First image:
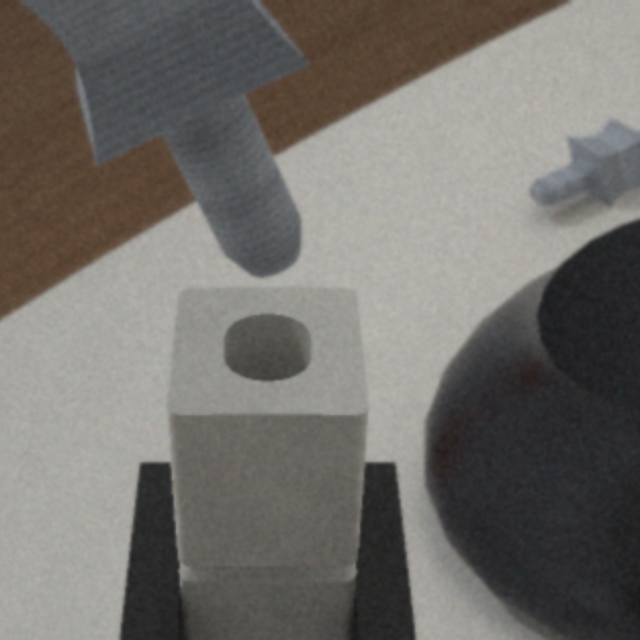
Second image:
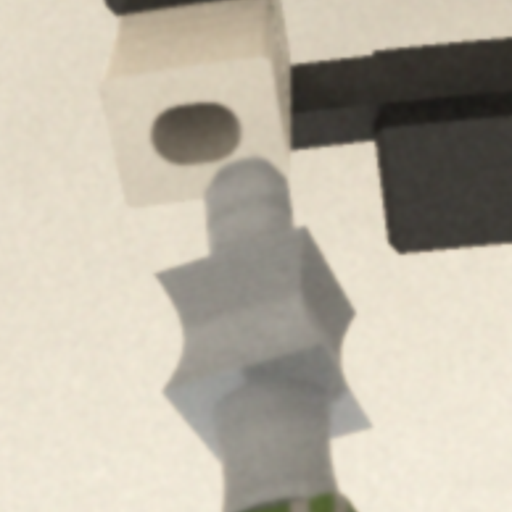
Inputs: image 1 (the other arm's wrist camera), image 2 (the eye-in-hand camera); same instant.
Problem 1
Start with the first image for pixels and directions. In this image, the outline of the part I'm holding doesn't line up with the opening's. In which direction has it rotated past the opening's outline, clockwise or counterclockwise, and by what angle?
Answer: Counterclockwise, 13°.

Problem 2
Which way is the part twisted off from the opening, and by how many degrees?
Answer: Counterclockwise, 13°

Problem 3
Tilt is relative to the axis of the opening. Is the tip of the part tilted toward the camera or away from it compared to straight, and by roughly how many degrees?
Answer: Away from the camera, 3°

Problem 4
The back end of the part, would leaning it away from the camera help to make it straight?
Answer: Yes

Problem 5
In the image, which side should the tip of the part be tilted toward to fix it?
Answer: Left

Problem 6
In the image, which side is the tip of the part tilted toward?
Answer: Right

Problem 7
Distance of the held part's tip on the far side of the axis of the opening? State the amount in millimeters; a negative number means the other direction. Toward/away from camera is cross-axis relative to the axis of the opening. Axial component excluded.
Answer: -4.4

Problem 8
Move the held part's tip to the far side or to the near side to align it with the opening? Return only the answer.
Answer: Far side
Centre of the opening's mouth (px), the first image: (267, 346)
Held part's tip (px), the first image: (271, 253)
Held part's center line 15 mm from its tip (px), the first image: (165, 38)
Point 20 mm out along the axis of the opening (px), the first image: (267, 67)
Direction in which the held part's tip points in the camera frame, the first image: [0.37, 0.60, 0.71]
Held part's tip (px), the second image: (244, 173)
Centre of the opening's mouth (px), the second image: (196, 133)
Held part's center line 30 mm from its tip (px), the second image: (279, 487)
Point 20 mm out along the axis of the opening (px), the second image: (182, 241)
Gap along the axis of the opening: 9.9 mm
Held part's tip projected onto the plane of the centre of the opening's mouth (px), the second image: (247, 124)
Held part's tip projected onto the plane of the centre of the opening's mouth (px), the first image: (270, 386)

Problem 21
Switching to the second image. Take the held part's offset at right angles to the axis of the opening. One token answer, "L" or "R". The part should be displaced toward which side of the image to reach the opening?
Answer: L

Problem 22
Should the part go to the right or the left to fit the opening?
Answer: It should go to the left.
